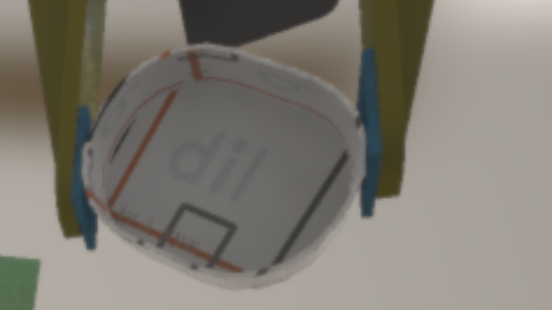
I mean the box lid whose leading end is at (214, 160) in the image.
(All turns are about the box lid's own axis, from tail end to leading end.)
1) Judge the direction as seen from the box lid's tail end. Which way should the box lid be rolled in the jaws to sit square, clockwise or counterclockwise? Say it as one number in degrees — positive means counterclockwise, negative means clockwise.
-31.8
